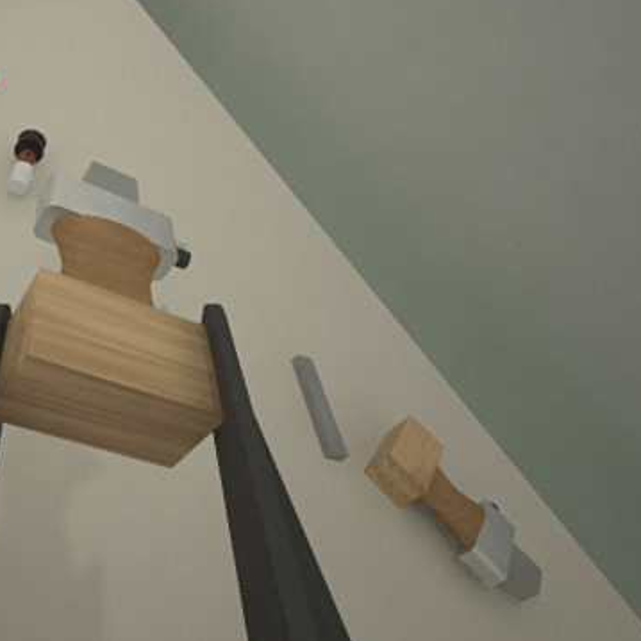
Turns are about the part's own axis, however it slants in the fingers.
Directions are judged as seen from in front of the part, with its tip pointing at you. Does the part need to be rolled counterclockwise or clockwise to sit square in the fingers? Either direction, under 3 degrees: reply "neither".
clockwise

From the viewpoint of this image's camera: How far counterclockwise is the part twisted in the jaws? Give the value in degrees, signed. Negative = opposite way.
-27

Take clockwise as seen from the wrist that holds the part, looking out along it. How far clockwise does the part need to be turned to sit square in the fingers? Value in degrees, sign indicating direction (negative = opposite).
-27

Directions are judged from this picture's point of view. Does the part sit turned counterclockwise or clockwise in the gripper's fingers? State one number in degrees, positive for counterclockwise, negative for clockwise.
-27
